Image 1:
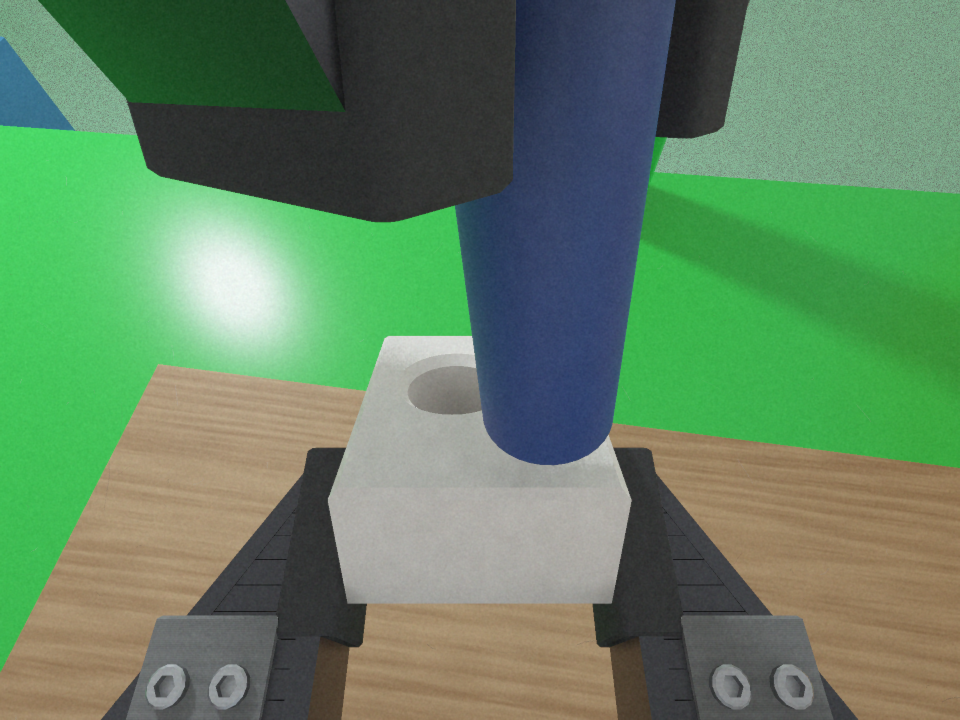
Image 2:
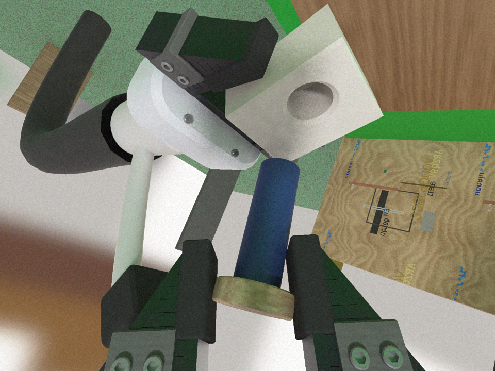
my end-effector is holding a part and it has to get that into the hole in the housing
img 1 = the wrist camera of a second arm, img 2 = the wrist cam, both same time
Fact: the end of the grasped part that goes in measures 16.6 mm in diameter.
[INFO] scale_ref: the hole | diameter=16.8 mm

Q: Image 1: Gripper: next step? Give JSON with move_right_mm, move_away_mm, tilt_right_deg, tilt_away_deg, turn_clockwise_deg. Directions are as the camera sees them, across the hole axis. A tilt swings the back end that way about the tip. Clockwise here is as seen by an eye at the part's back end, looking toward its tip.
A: {"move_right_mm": -13.7, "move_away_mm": 22.7, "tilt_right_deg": 5, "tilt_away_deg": 16, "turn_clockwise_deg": 0}
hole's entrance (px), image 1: (454, 381)
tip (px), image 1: (546, 410)
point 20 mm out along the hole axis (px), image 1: (451, 273)
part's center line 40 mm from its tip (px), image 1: (548, 66)
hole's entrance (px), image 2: (310, 105)
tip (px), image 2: (279, 169)
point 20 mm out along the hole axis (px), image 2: (320, 147)
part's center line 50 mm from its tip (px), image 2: (254, 294)
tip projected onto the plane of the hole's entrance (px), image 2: (277, 151)
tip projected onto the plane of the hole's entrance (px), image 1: (542, 469)
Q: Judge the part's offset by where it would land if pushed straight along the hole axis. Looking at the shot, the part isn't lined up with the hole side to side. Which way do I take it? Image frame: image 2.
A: Right
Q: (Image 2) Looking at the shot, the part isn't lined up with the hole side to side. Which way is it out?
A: Left
